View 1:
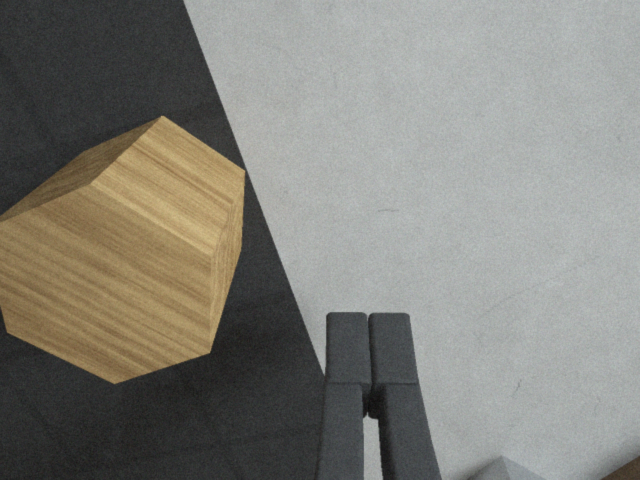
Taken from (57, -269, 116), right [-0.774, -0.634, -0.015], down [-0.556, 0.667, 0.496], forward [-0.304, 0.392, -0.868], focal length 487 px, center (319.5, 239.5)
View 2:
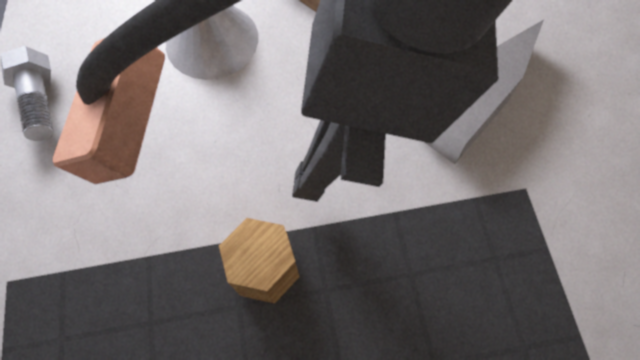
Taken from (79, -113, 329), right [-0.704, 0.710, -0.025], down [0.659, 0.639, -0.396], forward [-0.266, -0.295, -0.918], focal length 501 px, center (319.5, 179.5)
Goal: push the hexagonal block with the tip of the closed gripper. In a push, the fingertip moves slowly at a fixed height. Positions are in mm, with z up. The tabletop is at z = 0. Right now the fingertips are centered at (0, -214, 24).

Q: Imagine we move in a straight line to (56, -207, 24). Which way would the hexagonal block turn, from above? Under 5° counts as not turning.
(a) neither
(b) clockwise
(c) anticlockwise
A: c

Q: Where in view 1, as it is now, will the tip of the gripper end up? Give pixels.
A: (150, 221)

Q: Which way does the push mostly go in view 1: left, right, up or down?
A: left
